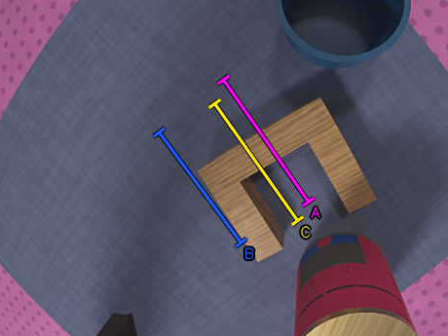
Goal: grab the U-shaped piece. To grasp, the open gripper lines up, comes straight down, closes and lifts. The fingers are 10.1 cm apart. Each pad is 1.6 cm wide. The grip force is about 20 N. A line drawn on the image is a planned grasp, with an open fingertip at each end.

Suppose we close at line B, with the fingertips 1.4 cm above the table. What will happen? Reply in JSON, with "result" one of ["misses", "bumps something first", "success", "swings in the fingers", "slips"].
{"result": "bumps something first"}
